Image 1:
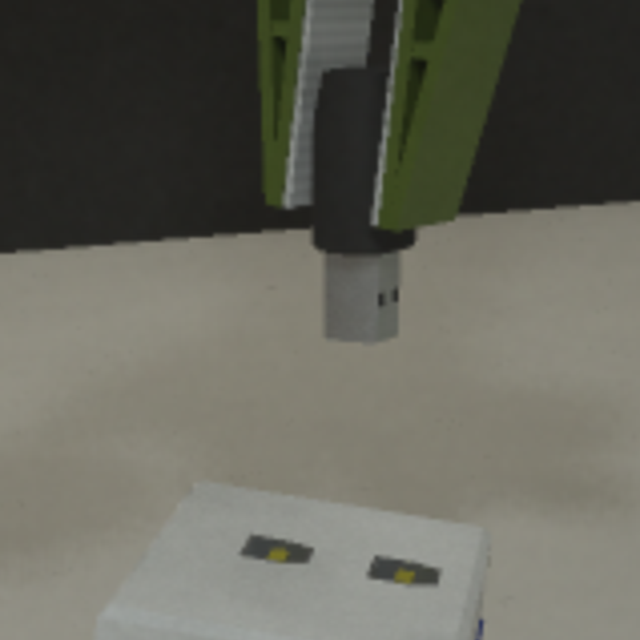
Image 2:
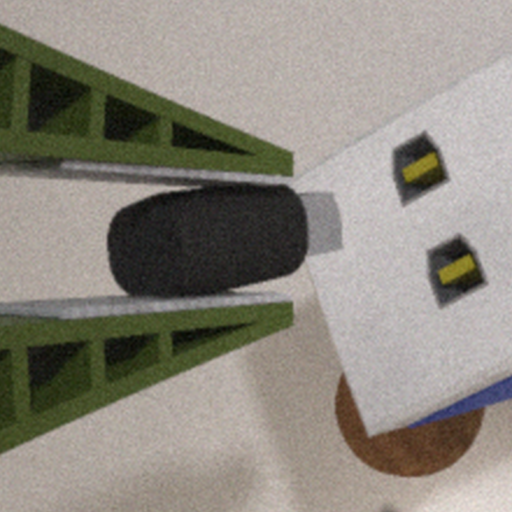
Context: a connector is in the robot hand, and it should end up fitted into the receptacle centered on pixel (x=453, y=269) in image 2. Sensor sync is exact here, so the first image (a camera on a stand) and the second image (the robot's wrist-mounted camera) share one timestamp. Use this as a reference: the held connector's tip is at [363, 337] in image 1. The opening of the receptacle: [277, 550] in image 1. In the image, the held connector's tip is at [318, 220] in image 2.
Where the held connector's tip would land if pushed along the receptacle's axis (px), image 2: [434, 223]
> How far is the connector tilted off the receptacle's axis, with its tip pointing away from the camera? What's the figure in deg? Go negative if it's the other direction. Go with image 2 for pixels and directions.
2
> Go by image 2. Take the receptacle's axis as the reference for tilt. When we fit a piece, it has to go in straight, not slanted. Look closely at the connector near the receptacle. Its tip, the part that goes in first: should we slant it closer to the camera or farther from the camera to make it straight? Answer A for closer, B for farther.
A
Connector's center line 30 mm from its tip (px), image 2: [173, 245]
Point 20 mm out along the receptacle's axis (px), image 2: [383, 273]
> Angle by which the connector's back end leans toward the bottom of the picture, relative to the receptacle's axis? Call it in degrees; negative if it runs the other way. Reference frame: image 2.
6
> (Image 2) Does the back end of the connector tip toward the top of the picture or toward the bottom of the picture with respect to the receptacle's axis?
Down
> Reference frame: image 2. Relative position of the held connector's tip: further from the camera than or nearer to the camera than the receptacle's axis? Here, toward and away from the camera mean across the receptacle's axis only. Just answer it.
Further
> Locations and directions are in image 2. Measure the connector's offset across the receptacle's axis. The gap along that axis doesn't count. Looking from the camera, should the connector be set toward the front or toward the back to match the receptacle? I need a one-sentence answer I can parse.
It should be set toward the front.
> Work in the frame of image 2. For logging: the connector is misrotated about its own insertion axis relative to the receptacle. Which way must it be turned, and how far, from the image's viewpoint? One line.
counterclockwise 24 degrees
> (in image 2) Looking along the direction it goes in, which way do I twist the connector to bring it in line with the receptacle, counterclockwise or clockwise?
Twist it 24° counterclockwise.
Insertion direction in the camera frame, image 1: [-0.09, 0.97, 0.21]
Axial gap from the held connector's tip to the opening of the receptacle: 31 mm
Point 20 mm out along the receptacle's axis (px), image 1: [294, 408]
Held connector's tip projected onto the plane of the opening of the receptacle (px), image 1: [335, 559]
